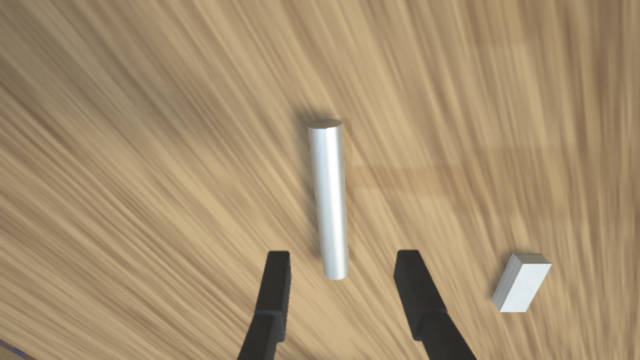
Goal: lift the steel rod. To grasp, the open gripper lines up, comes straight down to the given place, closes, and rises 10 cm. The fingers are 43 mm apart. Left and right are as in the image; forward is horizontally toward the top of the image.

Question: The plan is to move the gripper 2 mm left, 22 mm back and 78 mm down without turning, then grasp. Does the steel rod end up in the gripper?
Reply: Yes

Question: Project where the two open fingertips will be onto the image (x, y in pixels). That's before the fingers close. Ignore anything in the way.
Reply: [298, 205] and [359, 205]

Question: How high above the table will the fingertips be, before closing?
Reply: 8 mm
